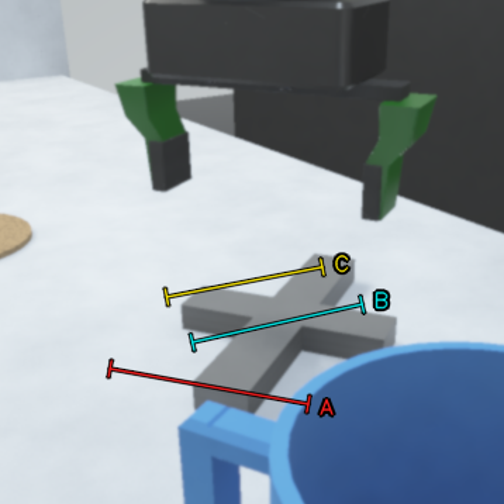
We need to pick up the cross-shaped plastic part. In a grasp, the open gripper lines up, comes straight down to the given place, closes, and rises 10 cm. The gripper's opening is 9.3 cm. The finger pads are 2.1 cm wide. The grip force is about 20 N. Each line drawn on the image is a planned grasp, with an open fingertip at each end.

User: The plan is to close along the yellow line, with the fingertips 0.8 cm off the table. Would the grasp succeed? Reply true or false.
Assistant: false
